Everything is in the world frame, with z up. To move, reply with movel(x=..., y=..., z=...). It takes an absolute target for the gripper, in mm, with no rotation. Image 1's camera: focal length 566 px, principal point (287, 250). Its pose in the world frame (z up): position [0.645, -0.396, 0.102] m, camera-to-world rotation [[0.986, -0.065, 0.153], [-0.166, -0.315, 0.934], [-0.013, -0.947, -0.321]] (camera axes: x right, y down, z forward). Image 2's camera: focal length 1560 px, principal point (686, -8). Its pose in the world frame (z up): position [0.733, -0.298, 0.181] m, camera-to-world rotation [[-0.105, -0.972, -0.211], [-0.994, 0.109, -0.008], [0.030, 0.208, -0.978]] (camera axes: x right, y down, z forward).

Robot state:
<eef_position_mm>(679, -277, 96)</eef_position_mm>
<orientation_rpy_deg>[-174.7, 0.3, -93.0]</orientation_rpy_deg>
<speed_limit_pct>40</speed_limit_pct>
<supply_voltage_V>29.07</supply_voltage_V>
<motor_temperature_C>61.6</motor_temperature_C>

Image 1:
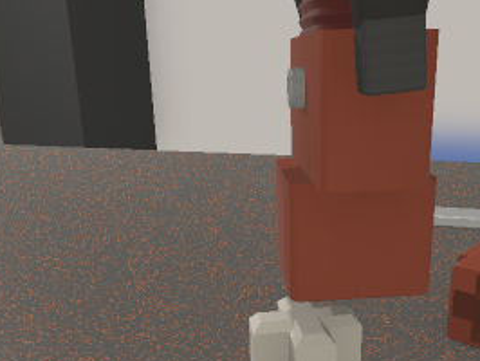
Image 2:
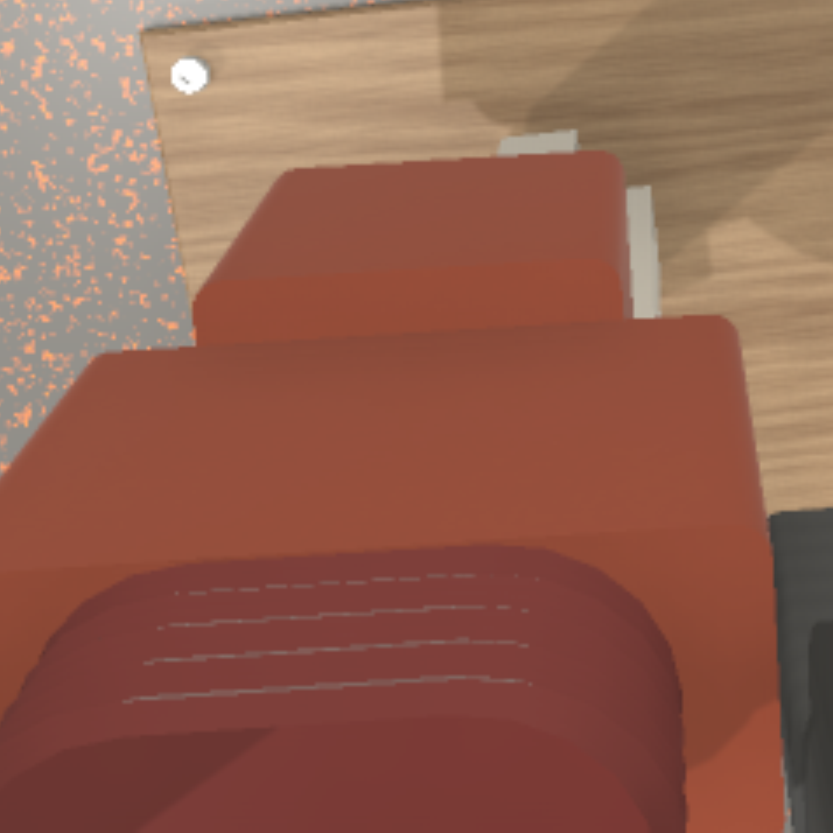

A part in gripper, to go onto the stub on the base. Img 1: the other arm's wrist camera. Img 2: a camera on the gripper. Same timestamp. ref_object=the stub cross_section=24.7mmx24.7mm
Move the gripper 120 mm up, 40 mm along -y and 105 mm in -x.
movel(x=574, y=-317, z=216)
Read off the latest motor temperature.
61.6 C
